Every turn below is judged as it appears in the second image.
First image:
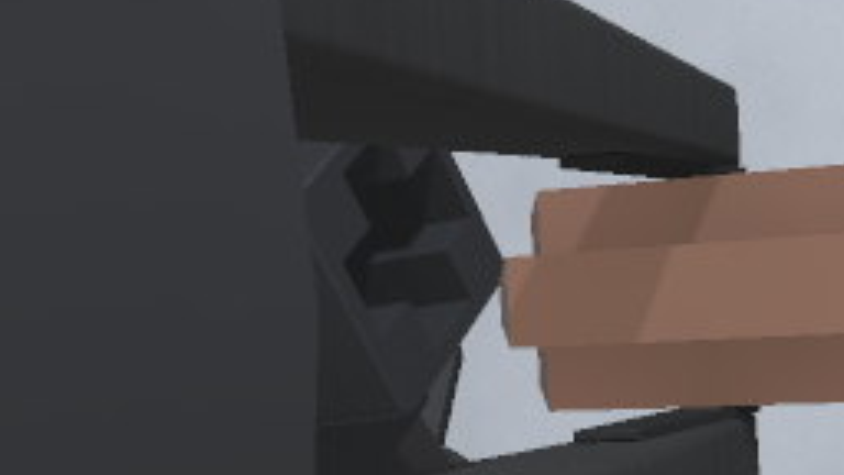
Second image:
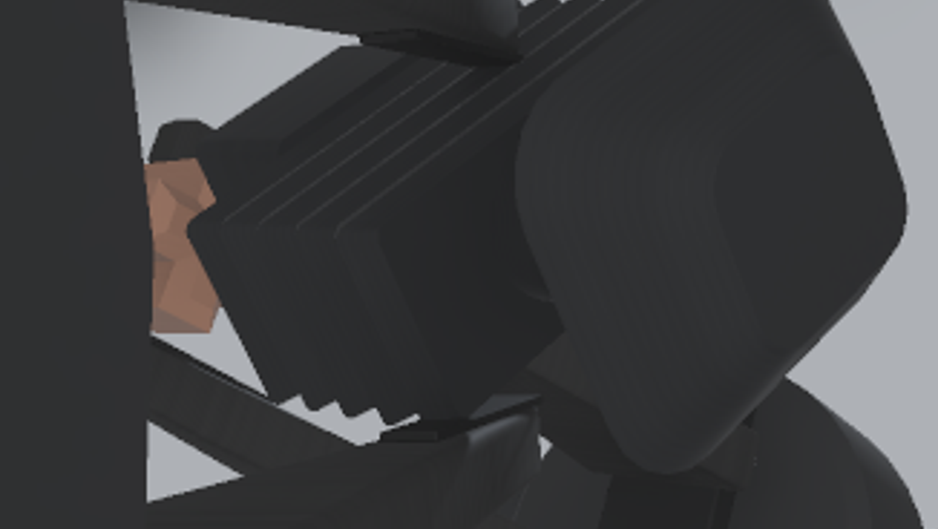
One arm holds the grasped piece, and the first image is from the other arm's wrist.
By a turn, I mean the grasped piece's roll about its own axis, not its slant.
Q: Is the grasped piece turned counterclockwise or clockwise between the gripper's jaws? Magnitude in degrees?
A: counterclockwise, 29°
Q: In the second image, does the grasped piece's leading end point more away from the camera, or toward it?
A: away
